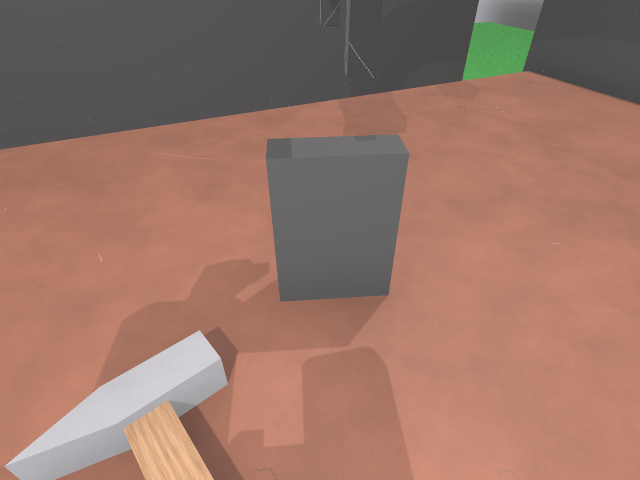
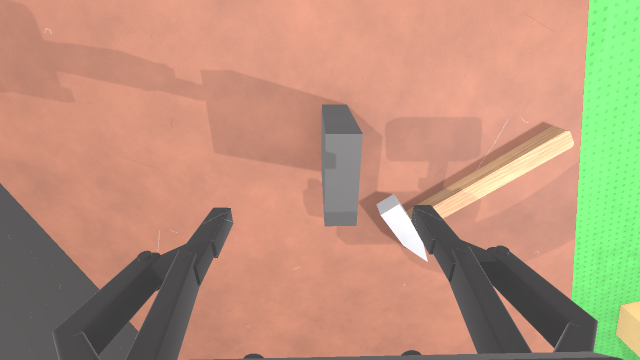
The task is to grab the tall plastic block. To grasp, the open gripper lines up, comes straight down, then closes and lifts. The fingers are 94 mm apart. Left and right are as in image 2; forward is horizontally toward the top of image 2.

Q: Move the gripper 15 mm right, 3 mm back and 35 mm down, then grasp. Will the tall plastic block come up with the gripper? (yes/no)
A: no

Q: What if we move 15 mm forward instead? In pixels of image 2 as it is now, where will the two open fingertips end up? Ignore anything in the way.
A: (228, 189) and (415, 187)

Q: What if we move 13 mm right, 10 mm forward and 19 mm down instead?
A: (261, 182) and (426, 180)

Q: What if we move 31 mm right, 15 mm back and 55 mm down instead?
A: (298, 191) and (428, 189)

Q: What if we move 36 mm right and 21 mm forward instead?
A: (299, 177) and (489, 175)

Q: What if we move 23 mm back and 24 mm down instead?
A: (247, 225) and (395, 223)

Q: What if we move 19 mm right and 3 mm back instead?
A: (270, 220) and (447, 217)

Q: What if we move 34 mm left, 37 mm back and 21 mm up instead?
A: (162, 300) and (347, 297)

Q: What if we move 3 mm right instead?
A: (237, 215) and (417, 213)
